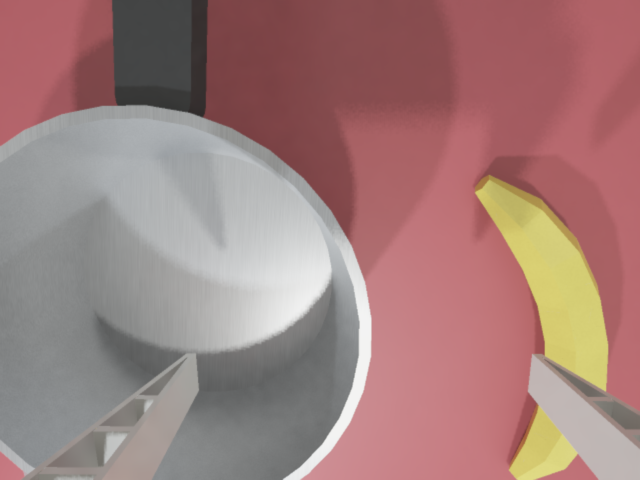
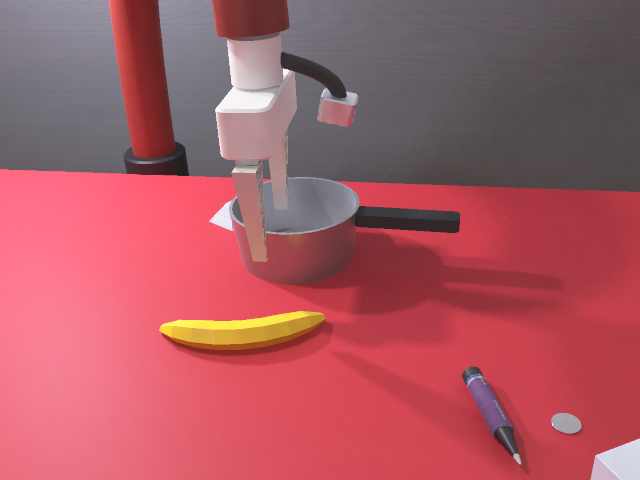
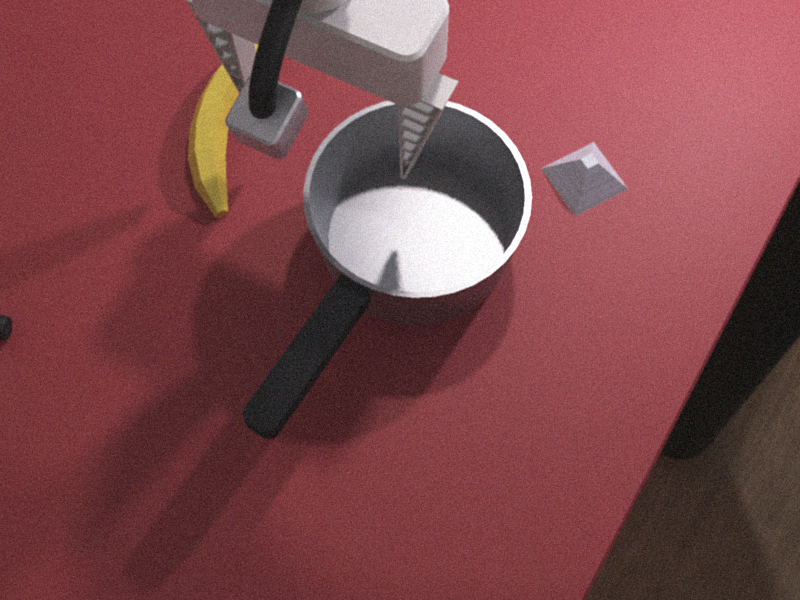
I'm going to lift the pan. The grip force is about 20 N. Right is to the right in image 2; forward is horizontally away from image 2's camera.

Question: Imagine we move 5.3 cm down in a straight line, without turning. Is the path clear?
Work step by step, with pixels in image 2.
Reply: Path of the gripper's tip: (271, 233) to (275, 278)
Height above the table: 6.3 cm to 1.0 cm
Nothing is in the way.
Answer: Yes.
